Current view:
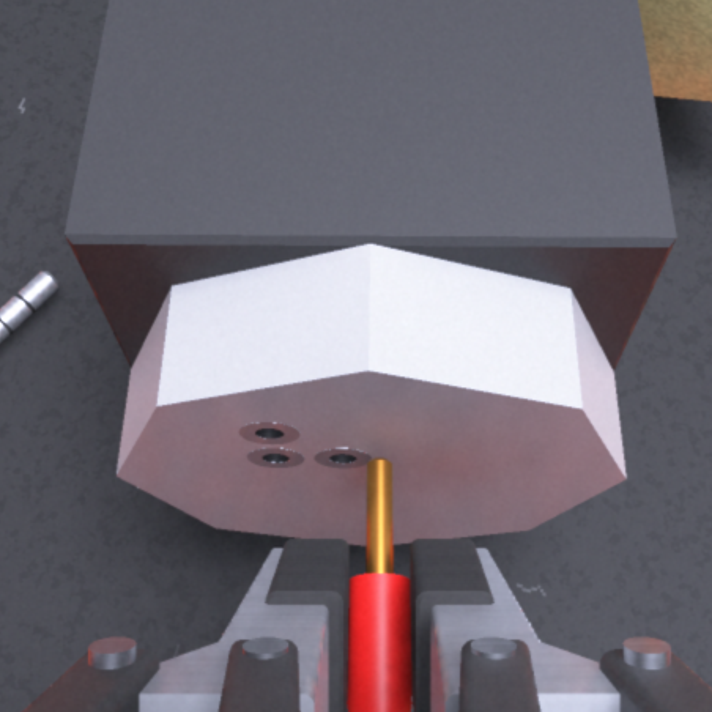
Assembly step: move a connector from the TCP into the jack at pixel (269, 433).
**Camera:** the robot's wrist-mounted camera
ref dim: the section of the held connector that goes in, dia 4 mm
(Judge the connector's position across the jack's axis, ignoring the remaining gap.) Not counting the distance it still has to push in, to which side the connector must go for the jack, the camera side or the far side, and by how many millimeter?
To the camera side, 6 mm.
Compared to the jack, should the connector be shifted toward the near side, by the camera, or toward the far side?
Toward the near side, 6 mm.
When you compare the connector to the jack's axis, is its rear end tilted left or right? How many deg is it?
0°
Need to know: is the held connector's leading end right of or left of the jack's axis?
Right
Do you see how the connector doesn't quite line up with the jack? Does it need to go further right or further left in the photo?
It needs to go further left.
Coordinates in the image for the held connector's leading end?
(379, 460)
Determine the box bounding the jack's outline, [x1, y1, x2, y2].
[254, 427, 284, 438]
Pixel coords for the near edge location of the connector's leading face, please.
(380, 457)
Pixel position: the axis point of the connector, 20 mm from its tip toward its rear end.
(379, 595)
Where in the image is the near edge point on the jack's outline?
(269, 427)
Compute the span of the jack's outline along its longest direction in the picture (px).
29
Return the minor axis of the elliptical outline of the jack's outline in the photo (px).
11
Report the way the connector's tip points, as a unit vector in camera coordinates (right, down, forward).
[0.00, -0.86, 0.51]
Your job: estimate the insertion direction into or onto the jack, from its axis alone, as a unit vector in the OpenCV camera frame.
[0.01, -0.86, 0.51]
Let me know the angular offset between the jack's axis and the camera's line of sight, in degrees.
69
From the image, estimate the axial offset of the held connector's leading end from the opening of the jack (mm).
2
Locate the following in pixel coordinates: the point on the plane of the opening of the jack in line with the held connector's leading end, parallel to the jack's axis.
(379, 450)
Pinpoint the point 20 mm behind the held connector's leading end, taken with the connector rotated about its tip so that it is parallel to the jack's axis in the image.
(378, 595)
